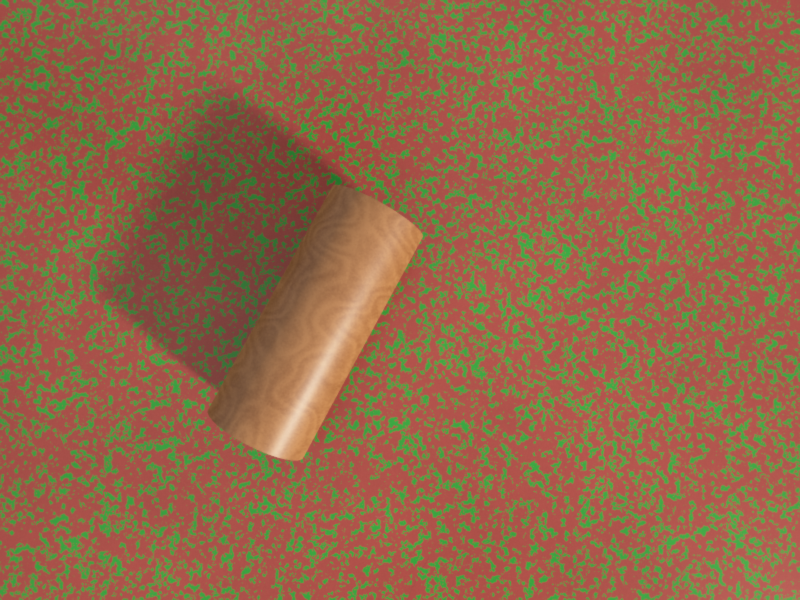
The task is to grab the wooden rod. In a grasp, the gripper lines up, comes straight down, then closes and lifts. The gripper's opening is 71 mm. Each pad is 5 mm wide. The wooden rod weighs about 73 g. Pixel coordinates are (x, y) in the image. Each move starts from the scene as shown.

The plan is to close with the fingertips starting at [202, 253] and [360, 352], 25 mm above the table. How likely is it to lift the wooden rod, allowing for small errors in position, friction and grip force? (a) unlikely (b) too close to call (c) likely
b

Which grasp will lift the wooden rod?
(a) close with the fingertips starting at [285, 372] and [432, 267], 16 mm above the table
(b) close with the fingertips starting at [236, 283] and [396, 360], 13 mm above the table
(b)

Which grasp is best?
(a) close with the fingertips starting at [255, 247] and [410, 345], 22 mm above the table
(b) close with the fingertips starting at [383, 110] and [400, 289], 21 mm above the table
(a)

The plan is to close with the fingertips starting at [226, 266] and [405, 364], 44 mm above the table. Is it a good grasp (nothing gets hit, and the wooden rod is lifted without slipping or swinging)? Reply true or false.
false

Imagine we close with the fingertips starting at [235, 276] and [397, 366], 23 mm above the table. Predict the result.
It's held firmly, and lifts cleanly.

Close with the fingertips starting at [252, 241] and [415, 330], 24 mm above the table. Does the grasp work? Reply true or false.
true

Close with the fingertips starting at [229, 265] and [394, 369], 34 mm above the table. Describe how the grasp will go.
It slips out of the fingers as they lift.

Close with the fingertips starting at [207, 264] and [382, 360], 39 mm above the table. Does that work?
No

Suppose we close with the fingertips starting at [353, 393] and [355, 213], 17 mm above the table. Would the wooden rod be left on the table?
Yes
